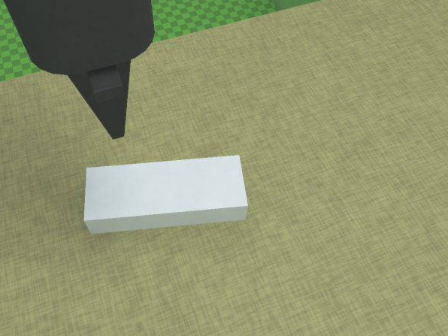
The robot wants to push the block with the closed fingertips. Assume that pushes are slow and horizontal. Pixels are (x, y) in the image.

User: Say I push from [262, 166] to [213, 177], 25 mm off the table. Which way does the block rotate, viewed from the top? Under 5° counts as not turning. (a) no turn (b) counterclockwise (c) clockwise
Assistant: a

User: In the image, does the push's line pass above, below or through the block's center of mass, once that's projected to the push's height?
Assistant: Through it

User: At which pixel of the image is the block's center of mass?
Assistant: [166, 193]

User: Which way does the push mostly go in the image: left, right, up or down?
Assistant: left
